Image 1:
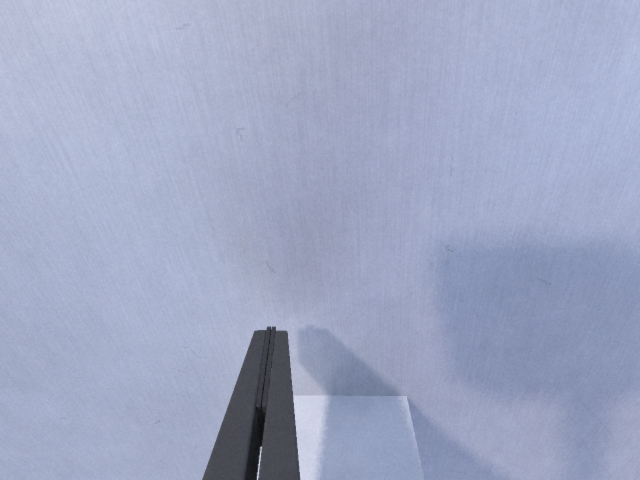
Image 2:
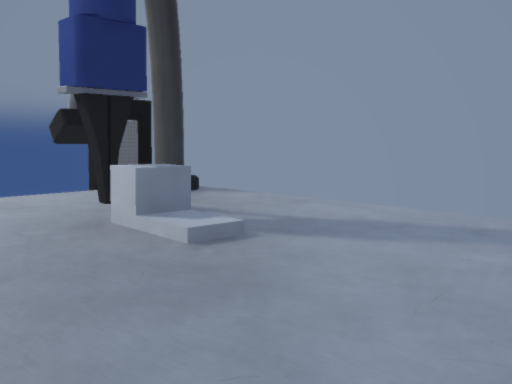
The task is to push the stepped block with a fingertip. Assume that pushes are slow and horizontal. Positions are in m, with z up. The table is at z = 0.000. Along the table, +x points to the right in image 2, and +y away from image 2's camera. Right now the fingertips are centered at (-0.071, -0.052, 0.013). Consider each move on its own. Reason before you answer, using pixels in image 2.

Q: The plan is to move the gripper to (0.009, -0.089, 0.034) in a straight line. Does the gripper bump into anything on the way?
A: Path of the gripper's tip: (106, 203) to (178, 187)
Height above the table: 0.013 m to 0.034 m
After 0.036 m, a finger hits the stepped block at (139, 164).
Answer: Yes.

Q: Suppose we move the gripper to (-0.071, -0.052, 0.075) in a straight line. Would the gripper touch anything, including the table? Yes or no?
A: Path of the gripper's tip: (106, 203) to (105, 142)
Height above the table: 0.013 m to 0.075 m
Nothing is in the way.
Answer: No

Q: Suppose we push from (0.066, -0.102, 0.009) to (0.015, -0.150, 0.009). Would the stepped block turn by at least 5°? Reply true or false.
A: Center of mass: (160, 202)
Path: (238, 216) to (175, 224)
Looking along the push, its line passes 0.050 m left of the center of mass.
Pushing on the left turns it clockwise.
Answer: true

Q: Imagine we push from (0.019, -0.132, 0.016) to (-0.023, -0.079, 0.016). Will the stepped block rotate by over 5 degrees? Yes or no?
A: Center of mass: (160, 202)
Path: (183, 213) to (147, 204)
The line of the push goes through the center of mass.
That leaves almost no lever to turn it.
Answer: No

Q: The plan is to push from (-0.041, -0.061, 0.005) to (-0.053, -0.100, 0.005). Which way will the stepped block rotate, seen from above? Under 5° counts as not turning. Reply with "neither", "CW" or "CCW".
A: Center of mass: (160, 202)
Path: (133, 213) to (110, 219)
Looking along the push, its line passes 0.045 m right of the center of mass.
Pushing on the right turns it counterclockwise.
Answer: CCW

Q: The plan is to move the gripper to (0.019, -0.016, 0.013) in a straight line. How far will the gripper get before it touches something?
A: Path of the gripper's tip: (106, 203) to (198, 200)
Height above the table: 0.013 m to 0.013 m
Nothing is in the way.
Answer: All the way
